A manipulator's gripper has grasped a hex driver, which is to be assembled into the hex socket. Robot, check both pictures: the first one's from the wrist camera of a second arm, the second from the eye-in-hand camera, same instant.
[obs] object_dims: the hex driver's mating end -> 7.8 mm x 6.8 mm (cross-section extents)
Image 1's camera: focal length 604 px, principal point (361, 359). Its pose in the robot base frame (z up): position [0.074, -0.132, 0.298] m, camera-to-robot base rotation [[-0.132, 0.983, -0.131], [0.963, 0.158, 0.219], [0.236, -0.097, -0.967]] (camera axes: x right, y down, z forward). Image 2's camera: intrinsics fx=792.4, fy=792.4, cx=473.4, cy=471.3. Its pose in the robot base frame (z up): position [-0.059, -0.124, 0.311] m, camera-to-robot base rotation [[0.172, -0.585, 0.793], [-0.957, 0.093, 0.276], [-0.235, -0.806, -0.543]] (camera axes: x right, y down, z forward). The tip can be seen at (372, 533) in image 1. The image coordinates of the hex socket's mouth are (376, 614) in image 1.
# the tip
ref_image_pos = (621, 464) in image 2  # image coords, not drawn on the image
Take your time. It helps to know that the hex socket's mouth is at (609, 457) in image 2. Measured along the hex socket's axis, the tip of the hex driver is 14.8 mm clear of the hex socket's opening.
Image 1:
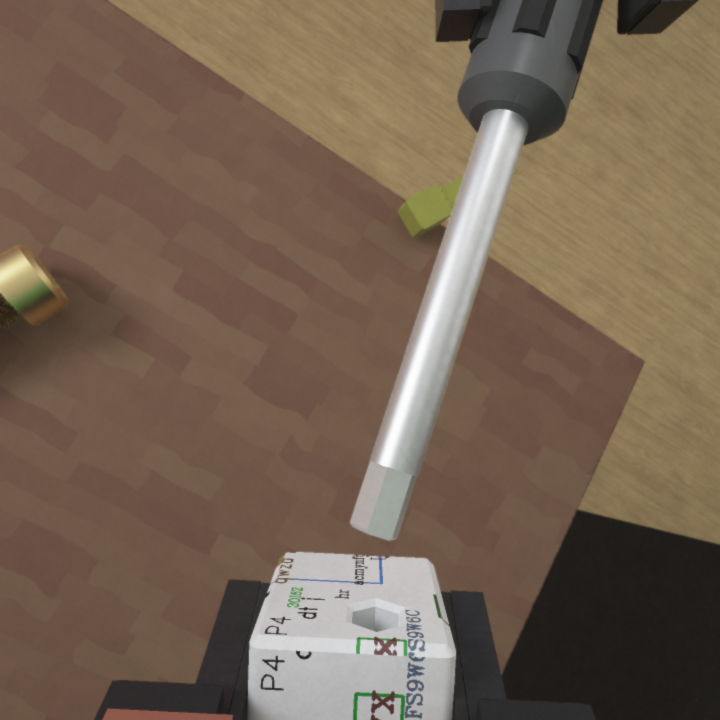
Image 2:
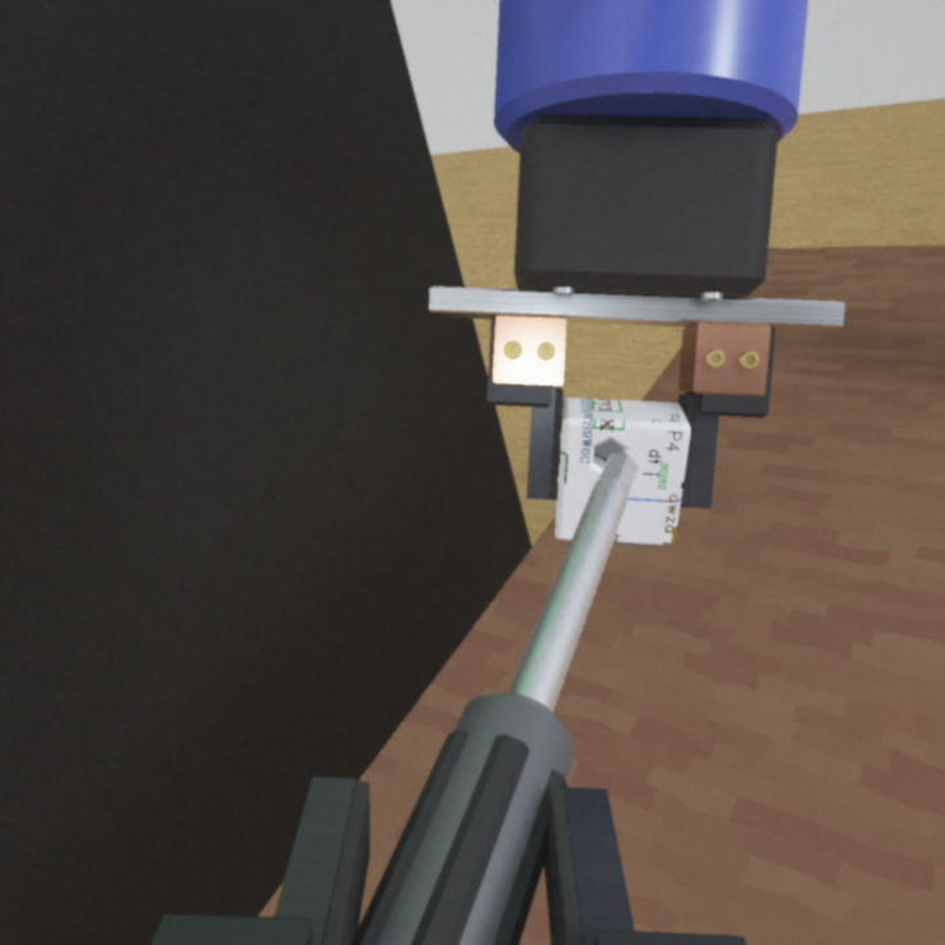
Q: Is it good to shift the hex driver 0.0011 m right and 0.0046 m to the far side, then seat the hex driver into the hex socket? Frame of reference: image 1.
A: No. Swing the hex driver's tail end 16 deg left and 14 deg to the near side, pivoting on its tip. Turn it 18 deg counterclockwise, as seen from its tail end. Then make that move, and guide it straight in.
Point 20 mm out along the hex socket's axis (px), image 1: (382, 491)
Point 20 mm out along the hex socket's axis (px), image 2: (615, 493)
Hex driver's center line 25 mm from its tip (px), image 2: (594, 536)
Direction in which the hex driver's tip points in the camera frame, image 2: [0.36, -0.58, 0.73]
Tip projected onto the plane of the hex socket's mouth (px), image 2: (616, 440)
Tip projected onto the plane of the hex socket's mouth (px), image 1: (368, 628)

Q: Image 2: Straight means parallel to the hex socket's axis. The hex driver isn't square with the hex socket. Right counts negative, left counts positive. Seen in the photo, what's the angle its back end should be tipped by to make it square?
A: -19°
